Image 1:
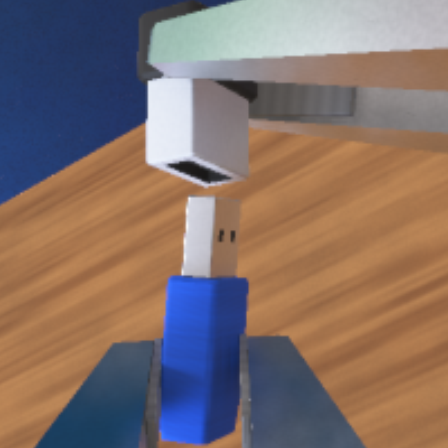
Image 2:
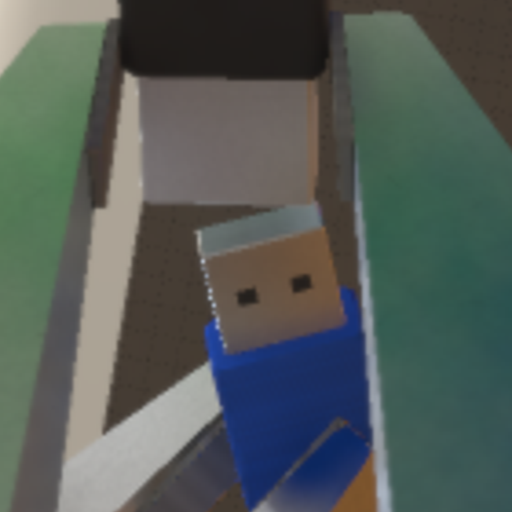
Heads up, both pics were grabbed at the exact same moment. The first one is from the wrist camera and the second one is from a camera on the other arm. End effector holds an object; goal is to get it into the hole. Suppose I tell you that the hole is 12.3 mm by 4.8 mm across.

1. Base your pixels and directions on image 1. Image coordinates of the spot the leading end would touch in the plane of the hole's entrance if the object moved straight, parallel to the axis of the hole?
(215, 174)
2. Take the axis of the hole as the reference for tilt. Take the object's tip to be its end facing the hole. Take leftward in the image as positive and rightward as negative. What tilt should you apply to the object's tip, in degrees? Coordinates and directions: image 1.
4°
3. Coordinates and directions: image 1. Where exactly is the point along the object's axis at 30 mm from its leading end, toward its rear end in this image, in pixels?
(201, 398)
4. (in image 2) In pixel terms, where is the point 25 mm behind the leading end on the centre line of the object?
(308, 429)
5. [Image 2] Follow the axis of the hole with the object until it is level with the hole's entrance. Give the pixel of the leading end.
(258, 192)
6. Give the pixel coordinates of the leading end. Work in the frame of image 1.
(215, 197)
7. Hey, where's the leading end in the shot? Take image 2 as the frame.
(259, 227)
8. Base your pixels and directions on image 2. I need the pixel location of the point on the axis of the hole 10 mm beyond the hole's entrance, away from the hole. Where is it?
(234, 281)
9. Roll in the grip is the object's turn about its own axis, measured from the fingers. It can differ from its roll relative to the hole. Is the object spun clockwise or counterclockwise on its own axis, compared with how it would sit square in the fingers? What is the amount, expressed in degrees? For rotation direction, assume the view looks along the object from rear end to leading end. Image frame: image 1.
counterclockwise, 19°
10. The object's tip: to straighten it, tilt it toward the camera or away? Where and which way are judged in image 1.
Away, by 13°.
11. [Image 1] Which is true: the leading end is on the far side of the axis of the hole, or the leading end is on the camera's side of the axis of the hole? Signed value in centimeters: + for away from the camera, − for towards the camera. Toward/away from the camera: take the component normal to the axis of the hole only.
0.16
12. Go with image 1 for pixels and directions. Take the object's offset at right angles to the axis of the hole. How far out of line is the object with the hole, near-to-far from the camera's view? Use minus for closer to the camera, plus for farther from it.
+1.6 mm
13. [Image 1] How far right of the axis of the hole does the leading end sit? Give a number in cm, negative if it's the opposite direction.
0.25
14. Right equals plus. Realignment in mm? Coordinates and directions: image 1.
-2.5 mm
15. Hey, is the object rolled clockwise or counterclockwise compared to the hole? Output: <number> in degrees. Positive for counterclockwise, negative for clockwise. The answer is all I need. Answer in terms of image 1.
-13
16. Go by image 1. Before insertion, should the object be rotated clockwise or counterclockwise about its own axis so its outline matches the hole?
counterclockwise
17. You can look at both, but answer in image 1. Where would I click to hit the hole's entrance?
(199, 172)
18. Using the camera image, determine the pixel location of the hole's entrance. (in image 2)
(231, 185)
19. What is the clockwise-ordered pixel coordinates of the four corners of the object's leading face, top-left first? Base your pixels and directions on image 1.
(187, 194), (216, 196), (242, 200), (215, 198)
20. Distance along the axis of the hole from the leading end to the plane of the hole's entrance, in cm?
0.36 cm
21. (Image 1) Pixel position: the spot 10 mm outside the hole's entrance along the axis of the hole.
(199, 236)
